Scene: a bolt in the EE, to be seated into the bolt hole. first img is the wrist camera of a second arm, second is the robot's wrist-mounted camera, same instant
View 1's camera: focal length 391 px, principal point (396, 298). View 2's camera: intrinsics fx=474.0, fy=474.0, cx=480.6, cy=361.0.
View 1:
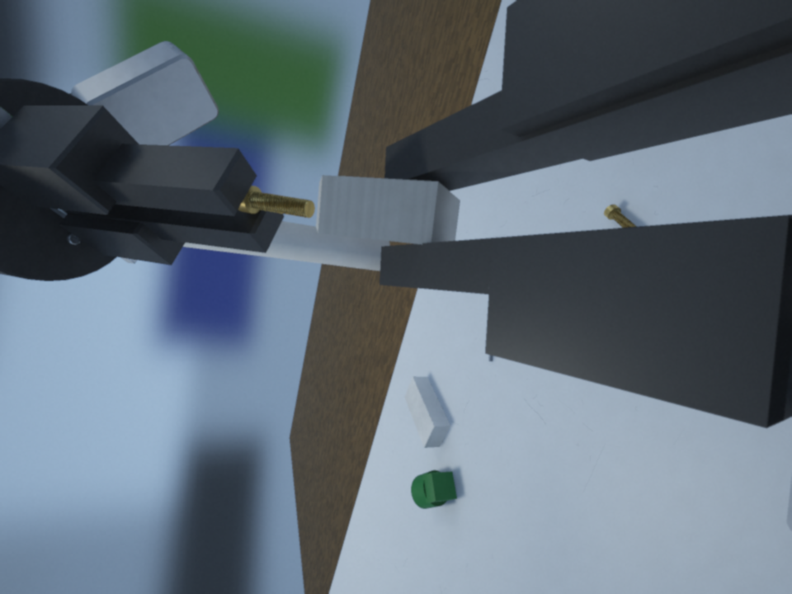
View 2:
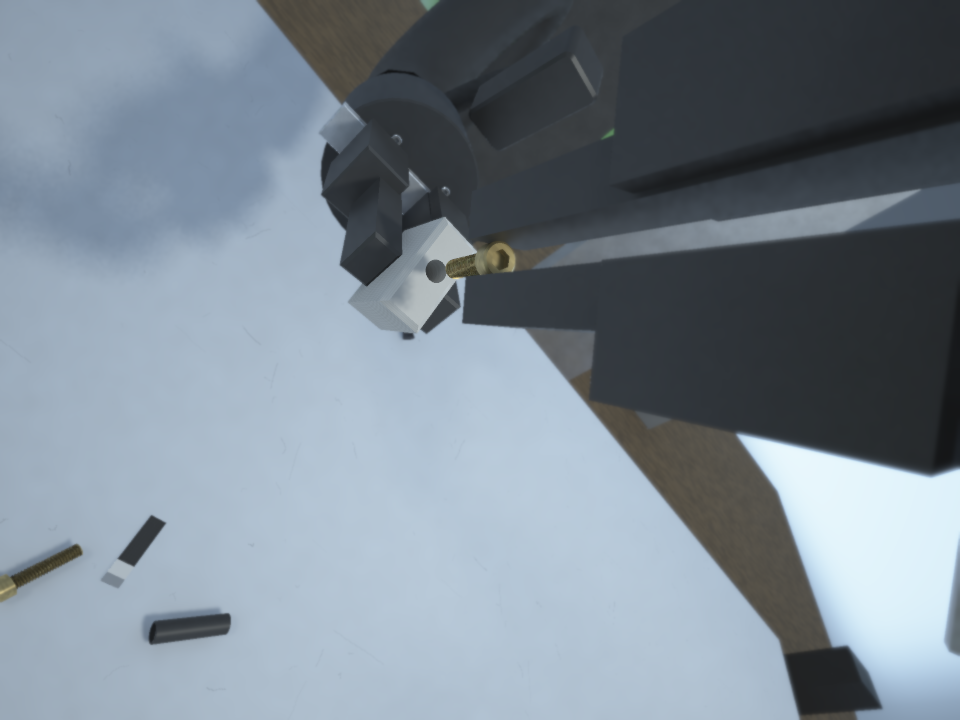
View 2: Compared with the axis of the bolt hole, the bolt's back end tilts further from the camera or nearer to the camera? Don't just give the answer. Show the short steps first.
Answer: If it were straight, the bolt would be seen about 29° from end-on
It's seen about 25° from end-on
Its back end leans 29 - 25 = 4° nearer to the camera, so its leading end points further from the camera
So: nearer

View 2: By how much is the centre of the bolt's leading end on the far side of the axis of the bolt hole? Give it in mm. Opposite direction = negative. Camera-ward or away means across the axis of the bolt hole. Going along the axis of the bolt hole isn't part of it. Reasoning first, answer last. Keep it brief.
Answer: View 2: leading end at (454, 269), bolt hole at (436, 271)
View 1: leading end at (310, 209), bolt hole at (340, 210)
Let g be the gap along the axis, d the offset away from view 2's camera, and s the offset downward in view 2
s ≈ 0.1 mm
In view 2 it looks 5.4 mm out along the axis: 0.46 g + 0.89 d = 5.4
In view 1 it looks 9.7 mm out along the axis: 0.89 g + 0.36 d - 0.27 s = 9.7
Solving: g = 10.7 mm, d = 0.5 mm
So: +0.5
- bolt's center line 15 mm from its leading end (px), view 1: (272, 203)
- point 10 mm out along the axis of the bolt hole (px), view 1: (312, 208)
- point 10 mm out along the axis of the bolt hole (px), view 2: (451, 269)
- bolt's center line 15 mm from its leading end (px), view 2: (476, 264)
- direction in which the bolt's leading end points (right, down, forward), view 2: [-0.46, -0.09, 0.88]
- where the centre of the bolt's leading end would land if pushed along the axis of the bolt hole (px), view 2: (437, 271)
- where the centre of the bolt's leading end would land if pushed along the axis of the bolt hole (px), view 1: (339, 211)

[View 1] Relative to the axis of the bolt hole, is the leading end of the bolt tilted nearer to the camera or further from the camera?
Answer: nearer
